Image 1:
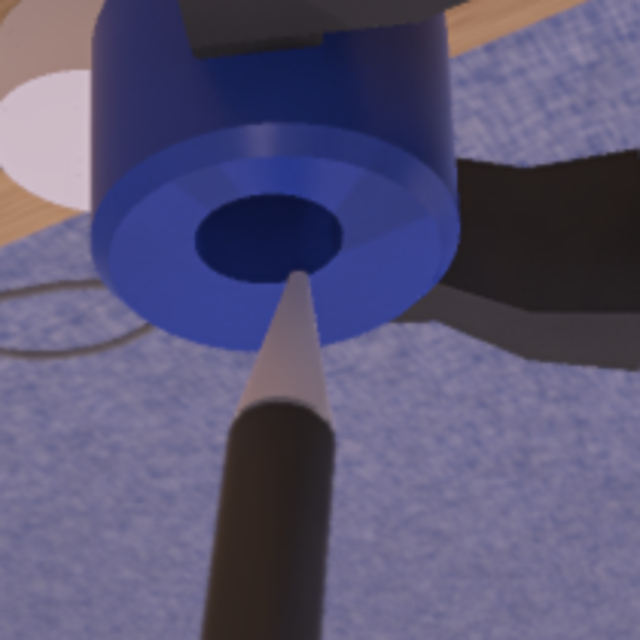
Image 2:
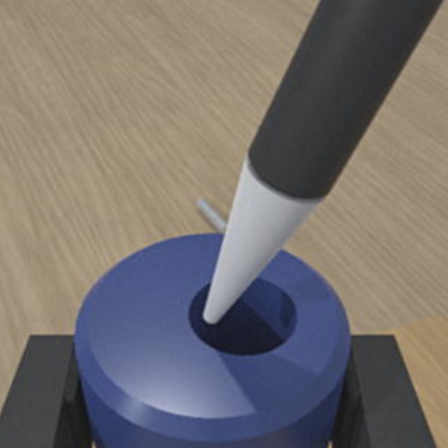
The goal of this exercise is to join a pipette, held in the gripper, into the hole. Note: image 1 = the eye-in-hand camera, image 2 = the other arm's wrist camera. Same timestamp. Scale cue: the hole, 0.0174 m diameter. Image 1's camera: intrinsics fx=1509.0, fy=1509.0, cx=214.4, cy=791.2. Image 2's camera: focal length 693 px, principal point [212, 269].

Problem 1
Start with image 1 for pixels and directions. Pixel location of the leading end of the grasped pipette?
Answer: [298, 279]

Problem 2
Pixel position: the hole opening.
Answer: [268, 240]

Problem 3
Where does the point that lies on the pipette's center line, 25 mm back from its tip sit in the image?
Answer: [283, 421]

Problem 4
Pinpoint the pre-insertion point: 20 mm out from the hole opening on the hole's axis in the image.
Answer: [272, 395]

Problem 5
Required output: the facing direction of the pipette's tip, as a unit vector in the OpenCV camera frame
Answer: [0.10, -0.82, 0.57]

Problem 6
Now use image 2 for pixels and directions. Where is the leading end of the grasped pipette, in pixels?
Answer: [210, 317]

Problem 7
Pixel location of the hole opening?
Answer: [242, 313]

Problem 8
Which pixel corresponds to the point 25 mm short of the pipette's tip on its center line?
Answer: [278, 191]

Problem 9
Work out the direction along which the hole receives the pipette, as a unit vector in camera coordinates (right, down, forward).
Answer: [0.00, 0.73, 0.68]

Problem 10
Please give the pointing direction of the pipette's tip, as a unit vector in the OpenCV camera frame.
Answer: [-0.36, 0.71, 0.60]

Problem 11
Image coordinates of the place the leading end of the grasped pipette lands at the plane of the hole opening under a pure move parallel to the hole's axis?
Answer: [210, 326]

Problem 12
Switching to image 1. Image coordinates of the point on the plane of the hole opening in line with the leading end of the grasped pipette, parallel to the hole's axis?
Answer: [298, 263]

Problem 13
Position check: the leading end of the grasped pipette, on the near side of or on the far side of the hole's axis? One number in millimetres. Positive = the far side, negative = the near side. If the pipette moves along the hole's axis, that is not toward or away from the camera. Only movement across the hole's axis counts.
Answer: 4.8

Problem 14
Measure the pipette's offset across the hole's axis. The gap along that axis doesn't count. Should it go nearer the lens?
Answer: Yes

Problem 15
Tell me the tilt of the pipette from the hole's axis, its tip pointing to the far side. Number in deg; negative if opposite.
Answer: 20.5

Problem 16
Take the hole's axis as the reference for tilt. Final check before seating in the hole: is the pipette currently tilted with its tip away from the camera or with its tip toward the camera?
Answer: It is tilted with its tip 20.5° away from the camera.
